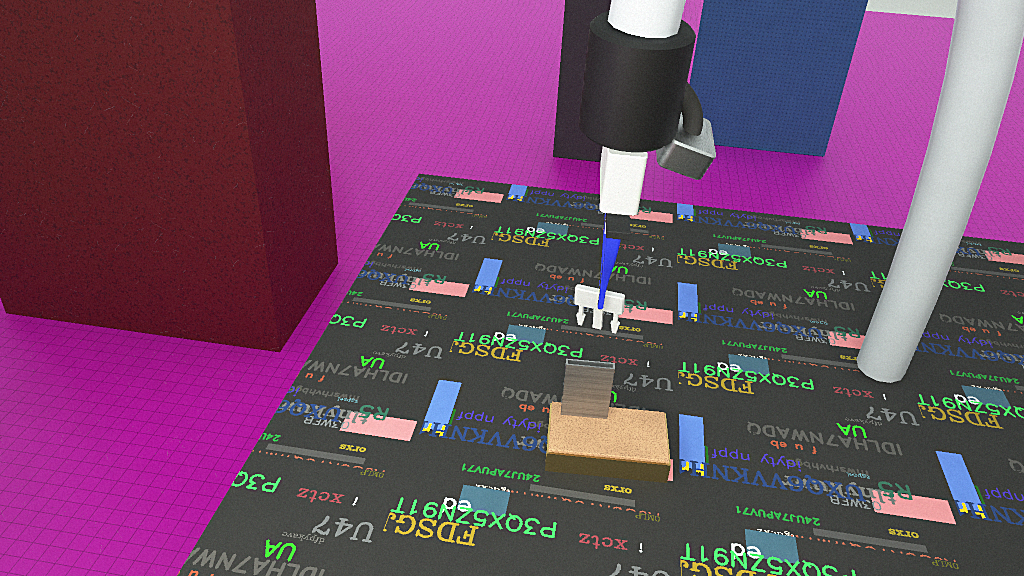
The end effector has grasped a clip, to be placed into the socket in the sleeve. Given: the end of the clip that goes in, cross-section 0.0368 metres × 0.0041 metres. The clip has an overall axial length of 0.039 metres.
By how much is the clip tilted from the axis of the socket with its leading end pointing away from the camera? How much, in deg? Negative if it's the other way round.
+5

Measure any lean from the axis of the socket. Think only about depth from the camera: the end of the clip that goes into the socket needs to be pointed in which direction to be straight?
Toward the camera

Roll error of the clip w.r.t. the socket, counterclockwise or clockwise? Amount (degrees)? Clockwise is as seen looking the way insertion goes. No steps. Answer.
Clockwise, 16°

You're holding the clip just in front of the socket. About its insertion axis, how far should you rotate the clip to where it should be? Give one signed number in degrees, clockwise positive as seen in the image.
-16°

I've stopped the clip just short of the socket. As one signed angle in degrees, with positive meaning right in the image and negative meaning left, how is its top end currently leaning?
-3°

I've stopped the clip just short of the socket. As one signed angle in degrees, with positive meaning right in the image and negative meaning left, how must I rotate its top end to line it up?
3°

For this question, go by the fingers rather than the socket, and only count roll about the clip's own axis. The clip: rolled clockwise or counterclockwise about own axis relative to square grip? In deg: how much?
Clockwise, 16°

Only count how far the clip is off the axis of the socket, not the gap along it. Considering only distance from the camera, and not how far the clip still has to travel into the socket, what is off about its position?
It is too far from the camera

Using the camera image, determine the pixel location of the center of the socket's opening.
(590, 363)

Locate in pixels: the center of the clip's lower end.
(597, 327)

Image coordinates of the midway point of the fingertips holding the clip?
(600, 302)

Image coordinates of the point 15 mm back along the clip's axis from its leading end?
(598, 313)

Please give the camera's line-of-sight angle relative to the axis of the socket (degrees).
51°

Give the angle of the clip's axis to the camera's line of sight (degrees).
49°

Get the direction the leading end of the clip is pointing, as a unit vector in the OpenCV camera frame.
[0.01, 0.78, 0.62]

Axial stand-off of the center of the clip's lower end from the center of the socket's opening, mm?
25 mm

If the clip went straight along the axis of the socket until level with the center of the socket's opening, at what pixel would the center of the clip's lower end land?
(594, 351)

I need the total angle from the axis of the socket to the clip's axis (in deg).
6°
